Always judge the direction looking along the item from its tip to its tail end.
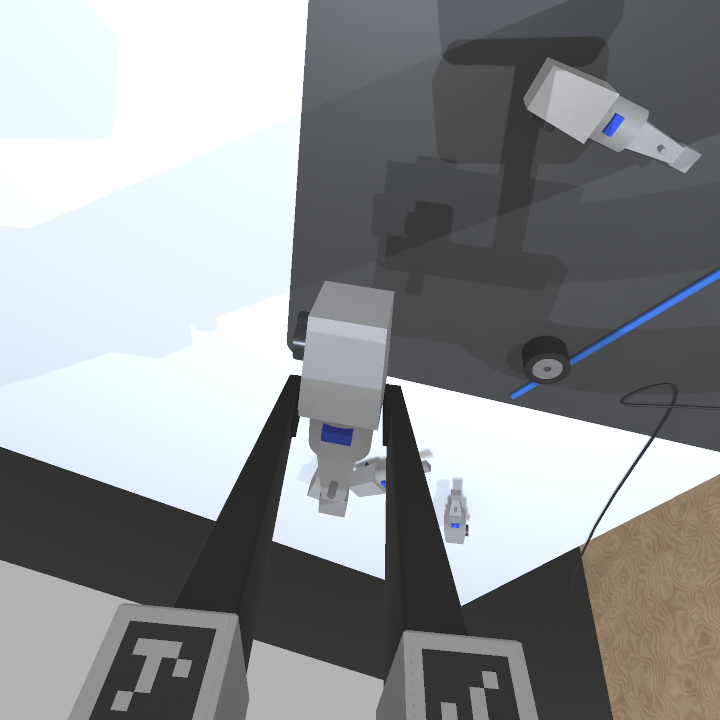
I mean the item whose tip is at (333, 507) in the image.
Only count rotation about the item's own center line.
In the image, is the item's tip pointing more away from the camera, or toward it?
away

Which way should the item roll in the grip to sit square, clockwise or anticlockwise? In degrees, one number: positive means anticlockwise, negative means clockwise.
-7
